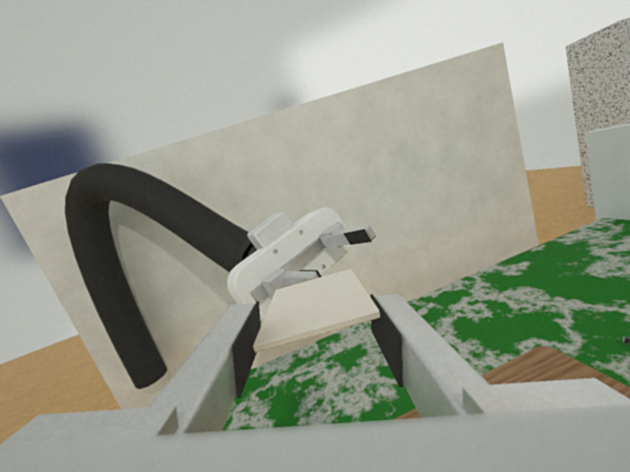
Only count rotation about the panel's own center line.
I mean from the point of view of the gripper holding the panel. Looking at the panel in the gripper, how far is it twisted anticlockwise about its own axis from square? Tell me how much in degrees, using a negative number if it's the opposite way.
13
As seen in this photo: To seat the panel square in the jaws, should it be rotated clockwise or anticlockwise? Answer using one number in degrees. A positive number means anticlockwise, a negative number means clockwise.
-13
